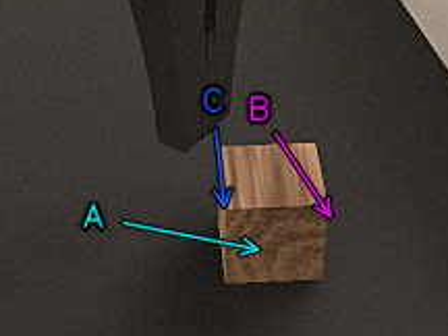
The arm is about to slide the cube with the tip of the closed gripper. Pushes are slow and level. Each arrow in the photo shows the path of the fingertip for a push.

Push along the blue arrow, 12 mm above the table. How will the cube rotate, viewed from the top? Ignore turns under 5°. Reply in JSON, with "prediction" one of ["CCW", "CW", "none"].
{"prediction": "CCW"}
